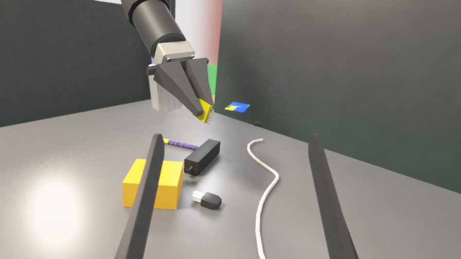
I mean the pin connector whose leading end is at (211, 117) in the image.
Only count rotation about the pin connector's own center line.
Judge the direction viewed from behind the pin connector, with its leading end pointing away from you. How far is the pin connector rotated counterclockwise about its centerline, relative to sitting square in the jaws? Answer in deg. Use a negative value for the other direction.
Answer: 20.9
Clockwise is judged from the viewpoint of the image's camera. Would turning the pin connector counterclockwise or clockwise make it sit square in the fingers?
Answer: counterclockwise
